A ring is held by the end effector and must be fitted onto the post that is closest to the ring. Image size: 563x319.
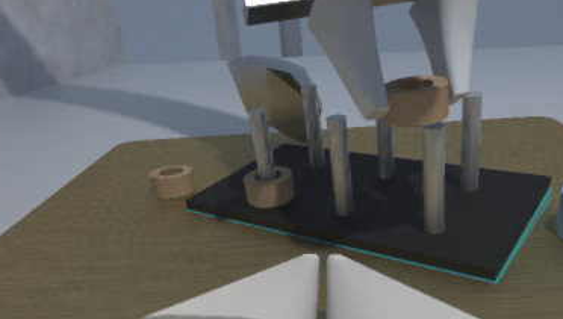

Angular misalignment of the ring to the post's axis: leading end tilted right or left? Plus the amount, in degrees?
right, 2°
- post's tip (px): [433, 125]
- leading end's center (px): [415, 116]
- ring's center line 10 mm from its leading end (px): [414, 91]
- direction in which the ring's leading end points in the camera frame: [0.15, 0.86, 0.49]
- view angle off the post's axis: 71°
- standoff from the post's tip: 4 mm
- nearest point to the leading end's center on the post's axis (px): [433, 115]
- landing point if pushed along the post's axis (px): [416, 127]
